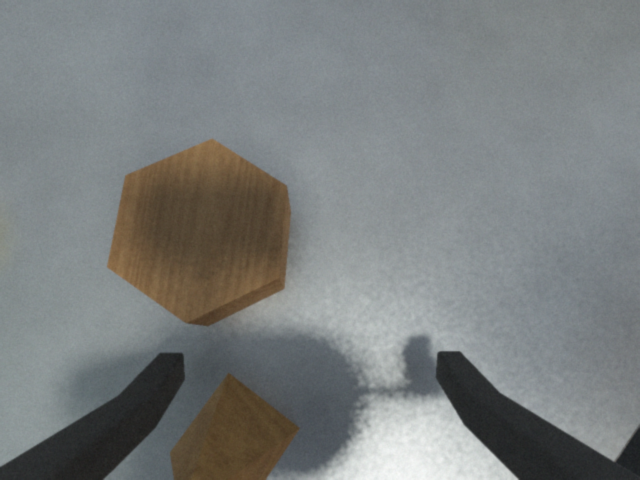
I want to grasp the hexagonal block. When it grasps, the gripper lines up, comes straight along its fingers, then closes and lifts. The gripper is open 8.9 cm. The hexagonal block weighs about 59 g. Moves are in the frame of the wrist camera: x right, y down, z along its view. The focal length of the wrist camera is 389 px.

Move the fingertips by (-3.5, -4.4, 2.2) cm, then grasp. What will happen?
It's held firmly, and lifts cleanly.

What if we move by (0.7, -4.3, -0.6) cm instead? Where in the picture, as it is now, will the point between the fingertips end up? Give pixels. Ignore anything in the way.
(332, 243)

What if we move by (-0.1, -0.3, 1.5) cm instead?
(310, 346)

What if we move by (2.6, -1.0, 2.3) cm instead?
(375, 324)

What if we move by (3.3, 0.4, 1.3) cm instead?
(398, 366)
